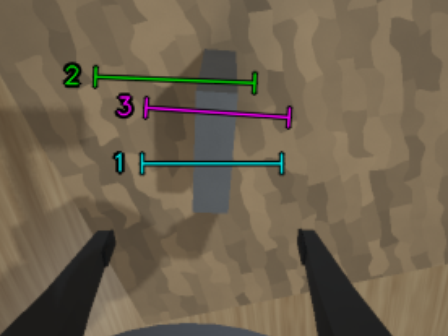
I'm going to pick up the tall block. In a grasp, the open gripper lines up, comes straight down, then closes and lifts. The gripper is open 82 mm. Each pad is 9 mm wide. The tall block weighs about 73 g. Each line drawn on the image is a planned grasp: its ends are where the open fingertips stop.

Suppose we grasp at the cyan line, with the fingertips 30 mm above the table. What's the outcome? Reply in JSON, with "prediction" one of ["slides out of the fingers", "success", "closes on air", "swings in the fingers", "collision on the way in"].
{"prediction": "success"}
